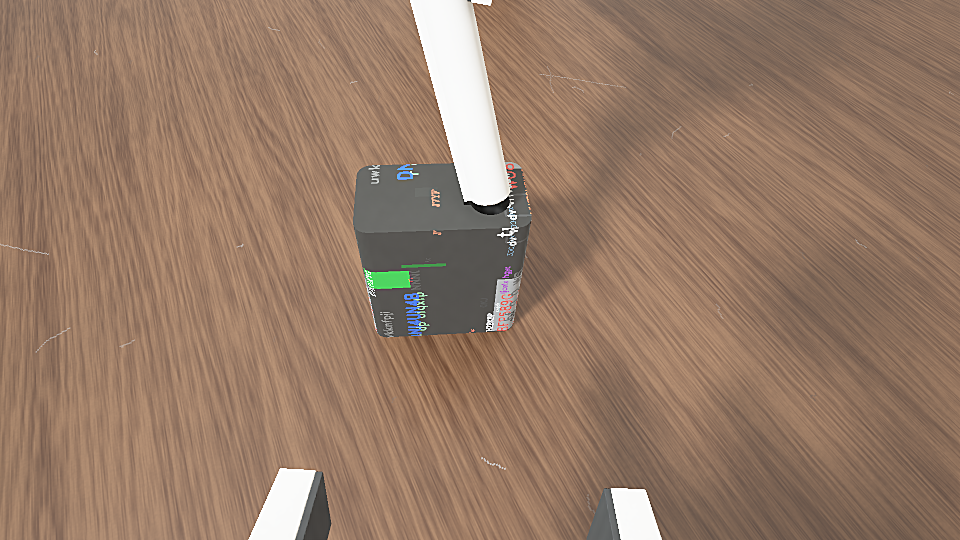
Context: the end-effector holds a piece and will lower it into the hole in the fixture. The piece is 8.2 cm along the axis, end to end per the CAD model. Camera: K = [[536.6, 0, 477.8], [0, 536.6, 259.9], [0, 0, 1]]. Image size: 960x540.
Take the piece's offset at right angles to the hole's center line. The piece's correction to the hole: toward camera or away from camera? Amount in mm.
Away from camera, 1 mm.

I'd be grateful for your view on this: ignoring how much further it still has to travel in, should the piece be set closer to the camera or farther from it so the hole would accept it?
farther

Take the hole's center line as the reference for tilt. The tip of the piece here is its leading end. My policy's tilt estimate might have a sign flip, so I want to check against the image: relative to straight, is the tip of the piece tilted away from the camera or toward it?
The tip is tilted toward the camera.

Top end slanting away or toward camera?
away

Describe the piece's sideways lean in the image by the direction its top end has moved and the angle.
Left, 15°

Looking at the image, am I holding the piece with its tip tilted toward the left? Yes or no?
No
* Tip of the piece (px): [490, 194]
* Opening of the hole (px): [489, 200]
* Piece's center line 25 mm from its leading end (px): [472, 114]
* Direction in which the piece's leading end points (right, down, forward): [0.21, 0.75, 0.63]
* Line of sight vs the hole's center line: 44 degrees
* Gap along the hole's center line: 3 mm
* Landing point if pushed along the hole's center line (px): [490, 202]
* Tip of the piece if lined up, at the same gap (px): [490, 192]
